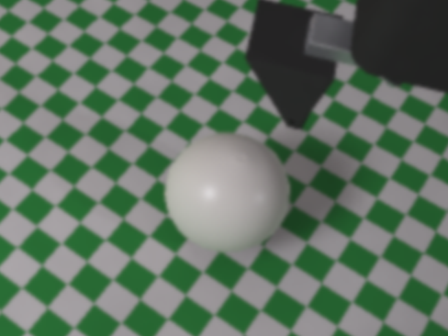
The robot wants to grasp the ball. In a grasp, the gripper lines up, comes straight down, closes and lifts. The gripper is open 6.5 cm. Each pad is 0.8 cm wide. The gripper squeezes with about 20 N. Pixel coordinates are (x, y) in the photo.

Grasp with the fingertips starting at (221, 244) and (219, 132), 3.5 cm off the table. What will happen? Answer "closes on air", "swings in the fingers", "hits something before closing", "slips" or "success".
success
